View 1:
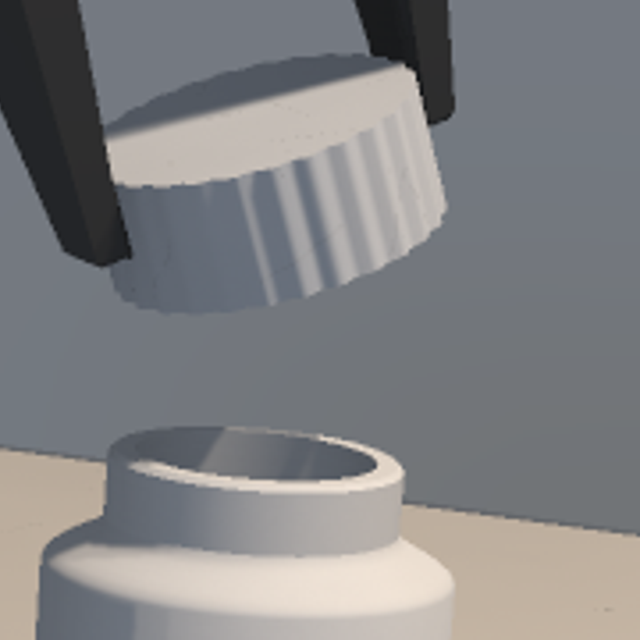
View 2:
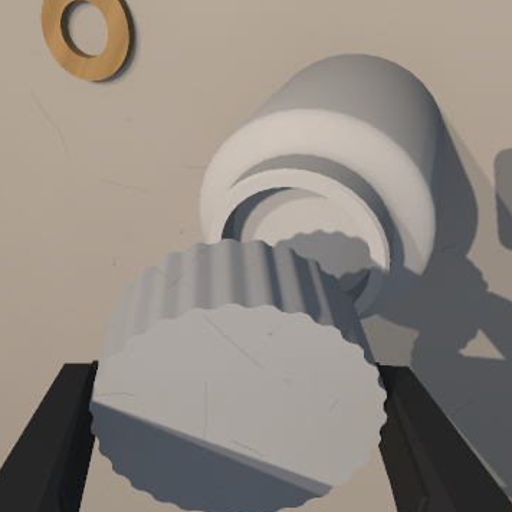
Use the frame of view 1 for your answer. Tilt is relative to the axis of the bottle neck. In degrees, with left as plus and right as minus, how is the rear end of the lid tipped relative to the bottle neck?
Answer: +17.8°
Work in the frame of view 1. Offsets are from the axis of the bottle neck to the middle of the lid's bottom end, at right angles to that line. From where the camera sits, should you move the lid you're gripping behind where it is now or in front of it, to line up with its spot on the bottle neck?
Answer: In front
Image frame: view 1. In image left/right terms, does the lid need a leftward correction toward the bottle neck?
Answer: Yes
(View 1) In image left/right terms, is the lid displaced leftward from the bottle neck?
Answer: No
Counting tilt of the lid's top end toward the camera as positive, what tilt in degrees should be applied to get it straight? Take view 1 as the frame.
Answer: -11.2°
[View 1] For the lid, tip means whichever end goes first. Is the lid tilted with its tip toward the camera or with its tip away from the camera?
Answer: It's tilted 11.2° with its tip away from the camera.
